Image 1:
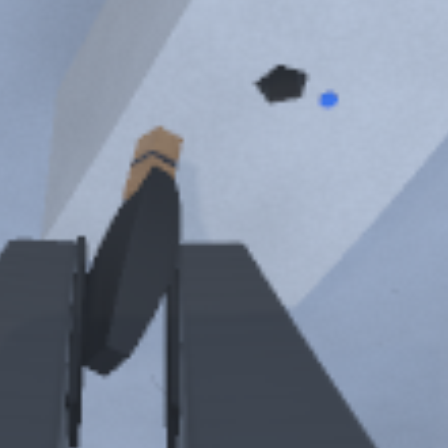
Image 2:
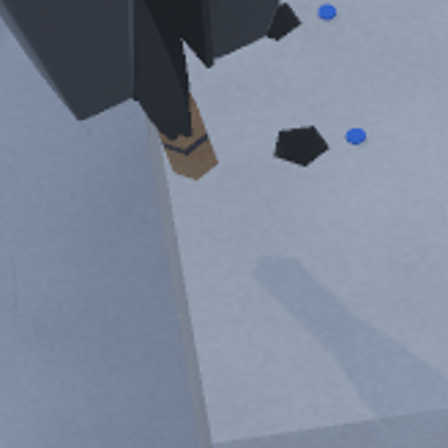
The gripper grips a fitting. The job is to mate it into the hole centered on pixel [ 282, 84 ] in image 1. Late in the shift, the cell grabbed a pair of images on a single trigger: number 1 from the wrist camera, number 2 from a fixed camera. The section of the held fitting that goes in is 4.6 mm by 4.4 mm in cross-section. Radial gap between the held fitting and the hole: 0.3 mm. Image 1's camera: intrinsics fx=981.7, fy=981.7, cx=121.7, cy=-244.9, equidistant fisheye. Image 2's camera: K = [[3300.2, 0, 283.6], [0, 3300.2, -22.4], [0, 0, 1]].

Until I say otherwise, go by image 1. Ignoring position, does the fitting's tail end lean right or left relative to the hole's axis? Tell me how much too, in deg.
Left, 9 degrees

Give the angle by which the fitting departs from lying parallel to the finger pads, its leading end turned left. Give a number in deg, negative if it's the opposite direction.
-10

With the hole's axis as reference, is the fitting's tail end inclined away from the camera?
No

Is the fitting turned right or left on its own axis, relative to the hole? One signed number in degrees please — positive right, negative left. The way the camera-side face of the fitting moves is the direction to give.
6

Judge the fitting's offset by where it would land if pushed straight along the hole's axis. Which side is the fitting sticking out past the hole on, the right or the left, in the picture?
left

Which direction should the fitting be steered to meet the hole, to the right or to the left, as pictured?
It should be steered to the right.

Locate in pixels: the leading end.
(161, 142)

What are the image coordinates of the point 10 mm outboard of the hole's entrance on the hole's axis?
(293, 150)

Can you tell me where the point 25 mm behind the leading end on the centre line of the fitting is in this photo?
(114, 329)

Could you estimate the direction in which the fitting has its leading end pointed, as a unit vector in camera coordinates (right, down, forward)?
[0.18, -0.31, 0.93]

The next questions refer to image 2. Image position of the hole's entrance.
(300, 145)

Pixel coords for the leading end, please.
(196, 163)

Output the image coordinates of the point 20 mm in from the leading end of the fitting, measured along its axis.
(143, 24)

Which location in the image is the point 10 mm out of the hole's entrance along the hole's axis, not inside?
(295, 76)

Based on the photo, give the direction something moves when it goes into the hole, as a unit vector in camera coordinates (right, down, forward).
[0.05, 0.73, 0.68]

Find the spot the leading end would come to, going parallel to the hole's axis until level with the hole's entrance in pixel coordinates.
(200, 209)

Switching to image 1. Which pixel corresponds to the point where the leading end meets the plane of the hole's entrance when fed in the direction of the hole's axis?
(160, 98)
